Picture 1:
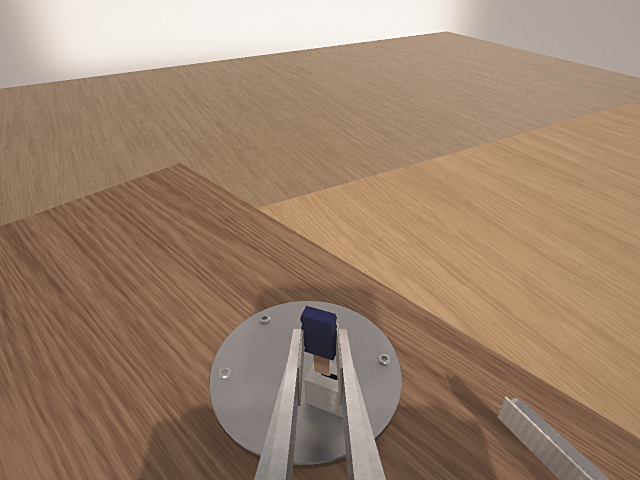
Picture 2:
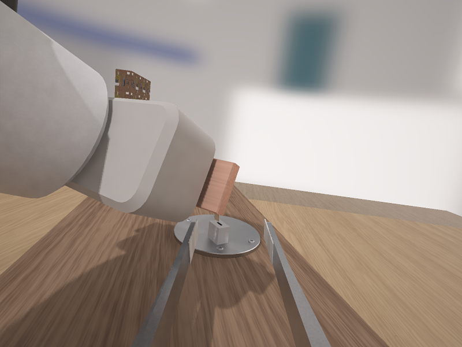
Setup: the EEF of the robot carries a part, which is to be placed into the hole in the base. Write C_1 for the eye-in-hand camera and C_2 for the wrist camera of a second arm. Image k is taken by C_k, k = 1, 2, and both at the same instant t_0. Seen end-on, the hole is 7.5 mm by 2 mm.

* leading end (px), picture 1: (322, 372)
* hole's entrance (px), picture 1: (329, 375)
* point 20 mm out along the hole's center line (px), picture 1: (330, 344)
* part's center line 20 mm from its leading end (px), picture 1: (320, 343)
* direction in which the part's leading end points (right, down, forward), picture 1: [0.05, 0.76, 0.65]
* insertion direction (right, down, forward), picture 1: [0.00, 0.81, 0.59]
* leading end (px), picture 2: (216, 220)
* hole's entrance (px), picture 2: (219, 223)
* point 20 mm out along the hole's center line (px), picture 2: (222, 204)
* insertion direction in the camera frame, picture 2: [-0.13, 0.97, 0.19]
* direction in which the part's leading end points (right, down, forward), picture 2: [-0.05, 0.97, 0.23]
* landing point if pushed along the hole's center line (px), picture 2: (216, 223)
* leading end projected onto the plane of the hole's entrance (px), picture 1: (322, 377)

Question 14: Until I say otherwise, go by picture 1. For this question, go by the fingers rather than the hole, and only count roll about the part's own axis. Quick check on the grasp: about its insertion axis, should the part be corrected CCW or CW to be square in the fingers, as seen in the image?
CCW

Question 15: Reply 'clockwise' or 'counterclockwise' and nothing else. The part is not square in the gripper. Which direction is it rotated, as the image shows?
clockwise

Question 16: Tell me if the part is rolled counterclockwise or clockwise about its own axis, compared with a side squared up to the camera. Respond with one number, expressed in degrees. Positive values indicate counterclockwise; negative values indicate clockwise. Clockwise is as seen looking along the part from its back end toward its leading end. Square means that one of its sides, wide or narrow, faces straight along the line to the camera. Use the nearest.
-26

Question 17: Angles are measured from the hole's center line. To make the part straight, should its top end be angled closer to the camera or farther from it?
It should be angled farther from the camera.

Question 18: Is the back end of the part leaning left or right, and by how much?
Left, 3°

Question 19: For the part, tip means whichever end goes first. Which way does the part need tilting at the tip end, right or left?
Left

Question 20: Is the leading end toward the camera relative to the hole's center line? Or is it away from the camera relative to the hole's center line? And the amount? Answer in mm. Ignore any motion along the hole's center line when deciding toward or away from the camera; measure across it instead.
0.9 mm toward
